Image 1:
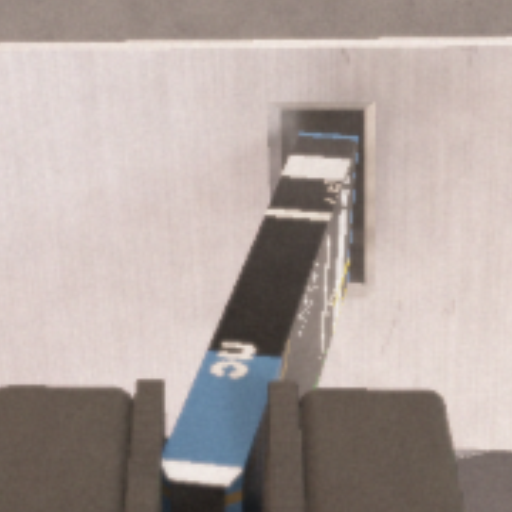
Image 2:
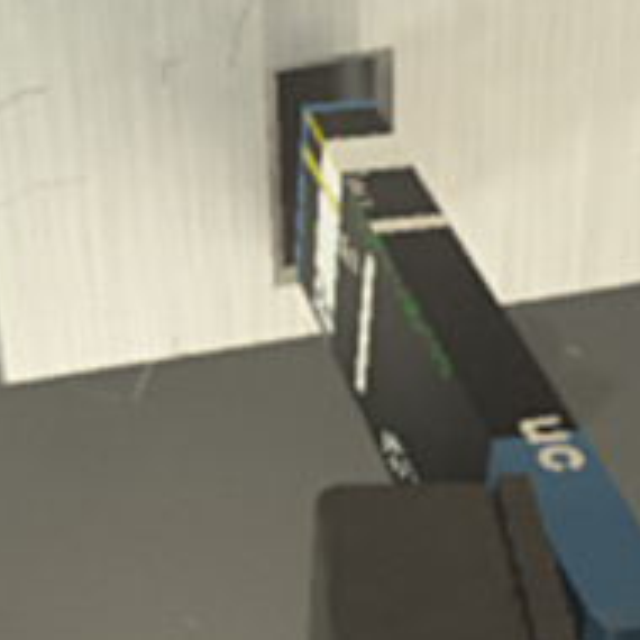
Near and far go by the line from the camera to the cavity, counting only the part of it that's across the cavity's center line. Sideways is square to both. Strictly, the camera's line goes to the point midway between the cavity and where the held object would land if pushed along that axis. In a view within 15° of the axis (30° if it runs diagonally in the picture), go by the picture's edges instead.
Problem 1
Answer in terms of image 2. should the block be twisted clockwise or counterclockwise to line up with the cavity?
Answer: counterclockwise
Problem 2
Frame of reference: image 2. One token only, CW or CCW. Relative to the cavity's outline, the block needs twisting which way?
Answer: CCW
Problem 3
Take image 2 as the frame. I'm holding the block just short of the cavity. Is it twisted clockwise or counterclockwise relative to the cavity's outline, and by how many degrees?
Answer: Clockwise, 4 degrees.
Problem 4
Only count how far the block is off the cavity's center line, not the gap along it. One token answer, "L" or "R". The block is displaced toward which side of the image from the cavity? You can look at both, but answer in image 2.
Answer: L
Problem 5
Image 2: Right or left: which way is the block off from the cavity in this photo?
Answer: It's off to the left.
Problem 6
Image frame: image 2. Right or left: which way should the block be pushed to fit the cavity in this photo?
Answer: It should be pushed to the right.
